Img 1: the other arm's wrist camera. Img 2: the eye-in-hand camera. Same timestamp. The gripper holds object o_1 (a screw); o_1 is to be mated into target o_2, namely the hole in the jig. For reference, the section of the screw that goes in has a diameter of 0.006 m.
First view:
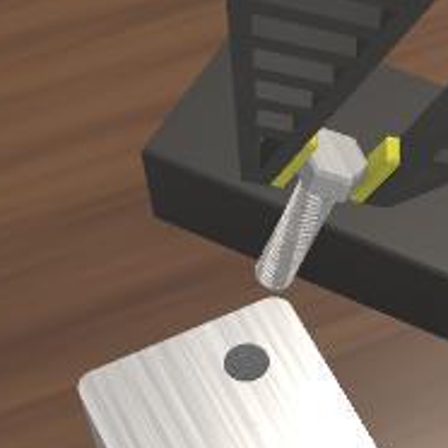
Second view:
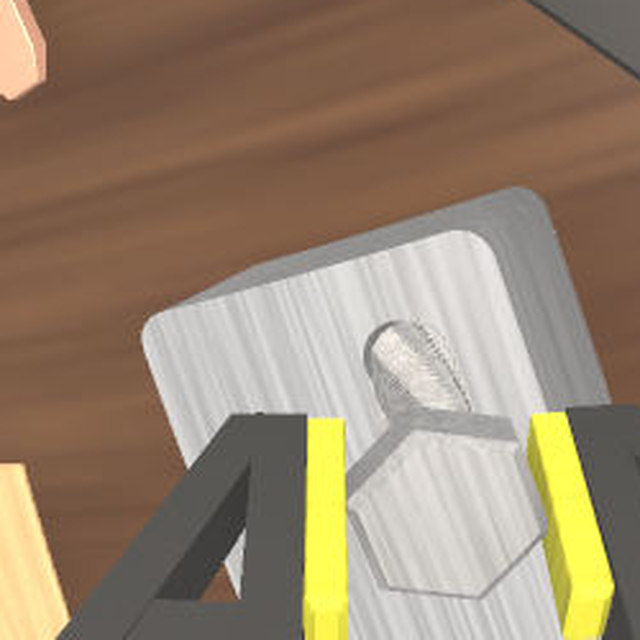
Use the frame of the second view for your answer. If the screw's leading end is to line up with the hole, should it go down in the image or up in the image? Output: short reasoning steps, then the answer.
Tip at (410, 356), hole at (402, 360)
Gap along the axis ≈ 14.3 mm
Pushed straight in, it lands at (464, 305)
Its miss has a component of 61.6 px up in the image
Scale that way ≈ 10.82 px/mm
Offset = 61.6 / 10.82 = 5.7 mm
Answer: Down
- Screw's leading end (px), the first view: (272, 276)
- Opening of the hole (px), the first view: (246, 362)
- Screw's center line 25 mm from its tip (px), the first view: (329, 167)
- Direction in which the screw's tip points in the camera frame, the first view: [-0.39, 0.48, 0.79]
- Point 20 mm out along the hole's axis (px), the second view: (310, 443)
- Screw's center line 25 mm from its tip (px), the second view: (444, 500)
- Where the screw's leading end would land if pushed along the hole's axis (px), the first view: (278, 330)
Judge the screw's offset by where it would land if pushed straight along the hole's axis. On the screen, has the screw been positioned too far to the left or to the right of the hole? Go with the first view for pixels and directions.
It has been positioned too far to the right.
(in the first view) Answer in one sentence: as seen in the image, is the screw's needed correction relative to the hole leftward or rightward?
Its needed correction is leftward.
